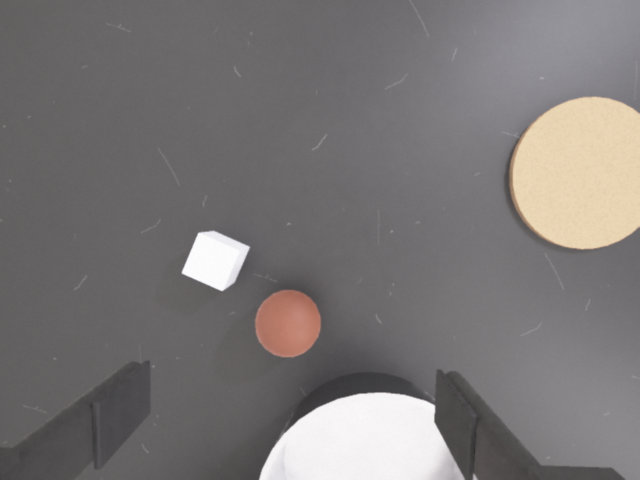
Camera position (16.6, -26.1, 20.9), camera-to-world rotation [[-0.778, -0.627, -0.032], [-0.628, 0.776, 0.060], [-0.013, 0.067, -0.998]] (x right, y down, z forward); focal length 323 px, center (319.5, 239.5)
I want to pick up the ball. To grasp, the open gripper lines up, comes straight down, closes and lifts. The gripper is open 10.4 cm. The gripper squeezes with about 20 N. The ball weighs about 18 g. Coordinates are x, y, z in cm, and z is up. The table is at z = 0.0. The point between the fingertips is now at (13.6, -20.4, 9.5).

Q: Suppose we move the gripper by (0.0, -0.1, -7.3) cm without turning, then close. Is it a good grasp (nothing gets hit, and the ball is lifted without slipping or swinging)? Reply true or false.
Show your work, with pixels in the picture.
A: Open fingertips: (217, 322) and (393, 327)
Their height above the table: 2.2 cm
Way in: clear.
The fingers overlap it by 1.6 cm from their tips.
Width at the pads: 3.7 cm
Once gripped, the pads press on it about 10° from head-on.
Weight: about 18 g
Center of mass: (288, 322), 0.1 cm horizontally from the middle of where it's gripped
The pads can hold that.
Answer: true

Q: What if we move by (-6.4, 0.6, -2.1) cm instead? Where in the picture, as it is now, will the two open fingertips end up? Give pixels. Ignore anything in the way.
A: (283, 461) and (521, 469)

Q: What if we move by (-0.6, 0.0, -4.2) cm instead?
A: (204, 349) and (414, 356)

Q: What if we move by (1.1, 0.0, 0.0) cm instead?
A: (127, 368) and (411, 377)

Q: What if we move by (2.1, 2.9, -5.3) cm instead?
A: (140, 351) and (335, 356)

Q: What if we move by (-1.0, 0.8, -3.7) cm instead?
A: (198, 372) and (414, 378)

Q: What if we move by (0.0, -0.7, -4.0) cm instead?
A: (202, 333) and (415, 340)
